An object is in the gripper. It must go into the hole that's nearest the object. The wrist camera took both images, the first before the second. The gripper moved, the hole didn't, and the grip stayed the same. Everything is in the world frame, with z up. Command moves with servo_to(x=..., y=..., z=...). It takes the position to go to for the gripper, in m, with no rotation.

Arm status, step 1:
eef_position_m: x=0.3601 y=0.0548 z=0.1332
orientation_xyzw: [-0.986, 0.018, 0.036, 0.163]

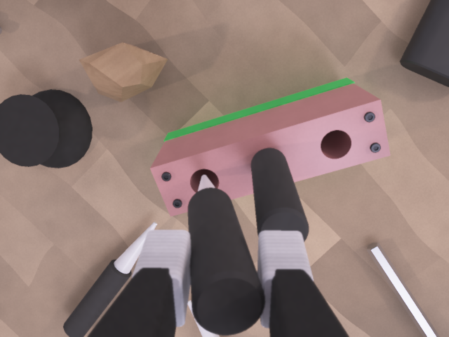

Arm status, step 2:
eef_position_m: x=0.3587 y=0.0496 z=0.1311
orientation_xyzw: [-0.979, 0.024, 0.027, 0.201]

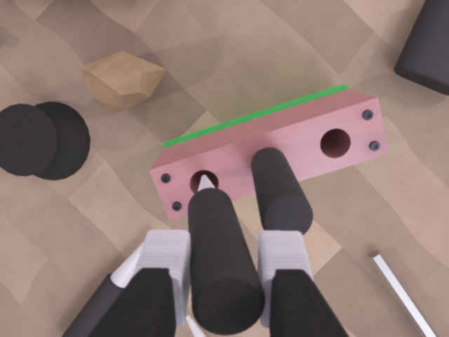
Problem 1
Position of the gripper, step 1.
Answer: x=0.3601 y=0.0548 z=0.1332

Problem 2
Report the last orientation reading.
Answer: [-0.979, 0.024, 0.027, 0.201]
